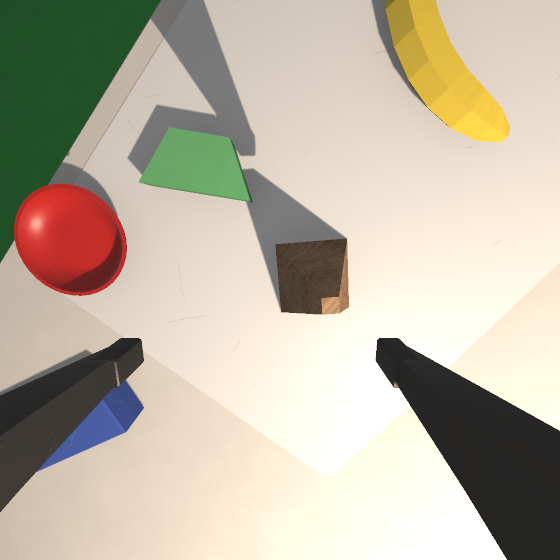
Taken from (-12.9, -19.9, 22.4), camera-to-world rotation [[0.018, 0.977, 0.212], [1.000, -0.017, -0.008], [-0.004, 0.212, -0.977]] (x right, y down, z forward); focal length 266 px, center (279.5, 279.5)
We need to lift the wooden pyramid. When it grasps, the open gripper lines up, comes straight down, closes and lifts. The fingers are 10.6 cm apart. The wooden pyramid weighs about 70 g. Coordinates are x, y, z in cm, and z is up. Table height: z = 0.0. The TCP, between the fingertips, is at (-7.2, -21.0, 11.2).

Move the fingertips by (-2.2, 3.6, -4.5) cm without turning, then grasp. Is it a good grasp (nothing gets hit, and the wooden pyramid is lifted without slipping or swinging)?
Yes.

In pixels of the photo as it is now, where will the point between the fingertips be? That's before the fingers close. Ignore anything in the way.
(324, 280)

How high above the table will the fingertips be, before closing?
6.7 cm

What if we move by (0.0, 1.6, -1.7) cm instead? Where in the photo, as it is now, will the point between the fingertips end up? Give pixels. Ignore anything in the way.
(292, 333)

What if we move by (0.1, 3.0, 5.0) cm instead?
(356, 435)

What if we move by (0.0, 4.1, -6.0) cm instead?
(326, 307)

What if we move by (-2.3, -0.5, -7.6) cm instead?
(260, 271)

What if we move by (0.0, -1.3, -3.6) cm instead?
(241, 321)

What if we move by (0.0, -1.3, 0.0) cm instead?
(230, 350)

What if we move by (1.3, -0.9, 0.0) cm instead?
(240, 375)

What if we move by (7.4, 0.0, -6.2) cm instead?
(269, 401)
